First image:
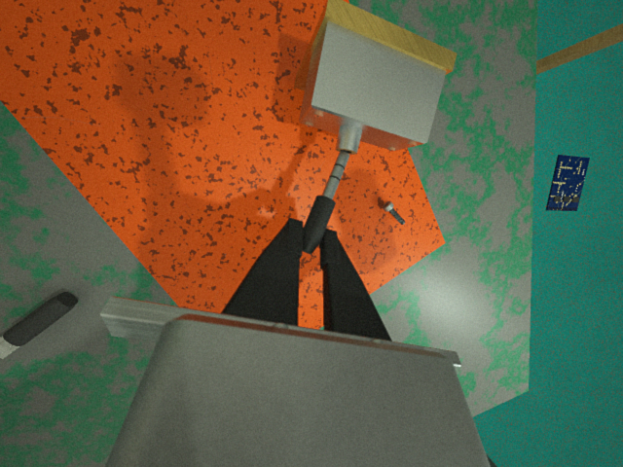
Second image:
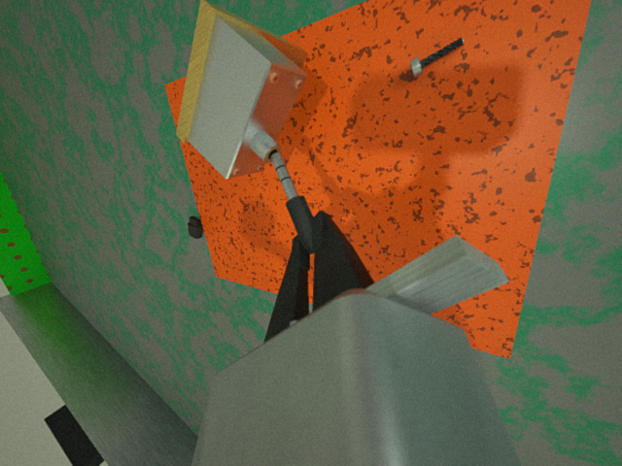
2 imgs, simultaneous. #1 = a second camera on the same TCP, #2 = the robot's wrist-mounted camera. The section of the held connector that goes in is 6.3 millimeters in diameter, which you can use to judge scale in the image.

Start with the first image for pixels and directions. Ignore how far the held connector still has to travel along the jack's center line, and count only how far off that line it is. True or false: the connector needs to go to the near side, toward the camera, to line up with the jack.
True
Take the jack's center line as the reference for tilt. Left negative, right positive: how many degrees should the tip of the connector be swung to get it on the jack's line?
-9°
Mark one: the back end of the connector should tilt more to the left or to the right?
right
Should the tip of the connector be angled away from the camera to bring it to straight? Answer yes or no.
no
